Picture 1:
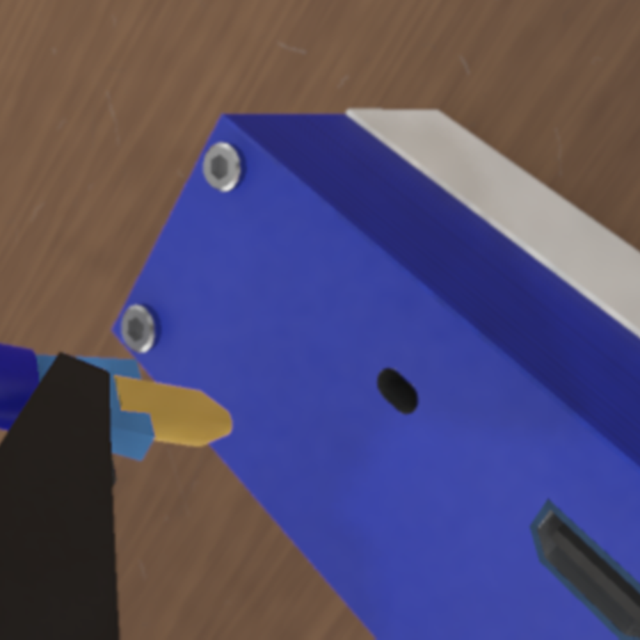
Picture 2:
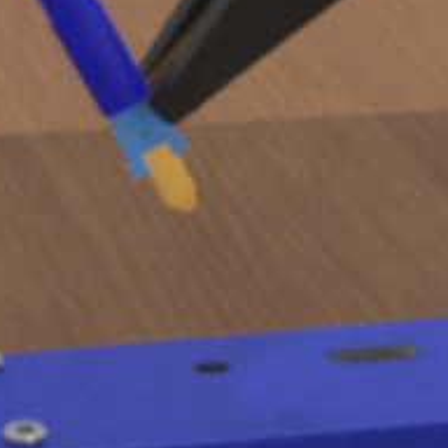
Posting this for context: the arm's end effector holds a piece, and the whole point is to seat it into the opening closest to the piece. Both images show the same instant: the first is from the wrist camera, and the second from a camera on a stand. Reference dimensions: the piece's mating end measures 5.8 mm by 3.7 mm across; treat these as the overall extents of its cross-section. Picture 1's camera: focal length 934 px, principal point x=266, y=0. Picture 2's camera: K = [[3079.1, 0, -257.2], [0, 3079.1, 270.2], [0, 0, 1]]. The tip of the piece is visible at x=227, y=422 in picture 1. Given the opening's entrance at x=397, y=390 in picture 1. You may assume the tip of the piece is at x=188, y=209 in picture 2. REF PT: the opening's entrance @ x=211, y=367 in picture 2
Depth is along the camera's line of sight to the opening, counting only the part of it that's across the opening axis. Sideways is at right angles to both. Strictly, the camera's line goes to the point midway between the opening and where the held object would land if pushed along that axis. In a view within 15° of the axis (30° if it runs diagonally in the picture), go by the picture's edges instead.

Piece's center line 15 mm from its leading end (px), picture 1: x=92, y=400
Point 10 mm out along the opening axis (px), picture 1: x=355, y=411
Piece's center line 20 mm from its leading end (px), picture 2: x=131, y=111
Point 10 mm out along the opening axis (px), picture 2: x=213, y=312
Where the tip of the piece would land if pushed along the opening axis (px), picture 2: x=182, y=370
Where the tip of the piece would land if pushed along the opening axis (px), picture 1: x=367, y=363

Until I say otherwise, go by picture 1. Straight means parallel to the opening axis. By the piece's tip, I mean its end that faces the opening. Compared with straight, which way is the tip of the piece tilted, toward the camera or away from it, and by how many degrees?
Toward the camera, 14°

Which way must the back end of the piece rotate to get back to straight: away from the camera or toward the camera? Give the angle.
Toward the camera, 14°

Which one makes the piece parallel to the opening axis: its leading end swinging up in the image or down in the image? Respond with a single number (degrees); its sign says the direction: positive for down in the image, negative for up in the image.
-26

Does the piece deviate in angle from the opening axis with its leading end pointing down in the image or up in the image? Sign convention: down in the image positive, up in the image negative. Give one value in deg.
26

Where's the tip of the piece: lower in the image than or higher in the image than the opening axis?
Higher

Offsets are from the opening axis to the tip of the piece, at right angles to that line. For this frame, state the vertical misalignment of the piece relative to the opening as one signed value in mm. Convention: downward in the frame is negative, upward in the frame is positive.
+4.3 mm

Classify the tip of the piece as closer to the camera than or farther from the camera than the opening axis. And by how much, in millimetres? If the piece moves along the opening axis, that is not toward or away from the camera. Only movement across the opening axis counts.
2.4 mm farther

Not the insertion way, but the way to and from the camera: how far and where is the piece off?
2.4 mm too far from the camera

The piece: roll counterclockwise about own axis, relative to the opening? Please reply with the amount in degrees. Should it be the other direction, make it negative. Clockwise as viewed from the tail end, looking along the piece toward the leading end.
0

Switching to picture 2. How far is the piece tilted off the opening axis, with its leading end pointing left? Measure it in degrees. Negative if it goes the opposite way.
-28

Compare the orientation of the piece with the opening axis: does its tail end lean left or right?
Left
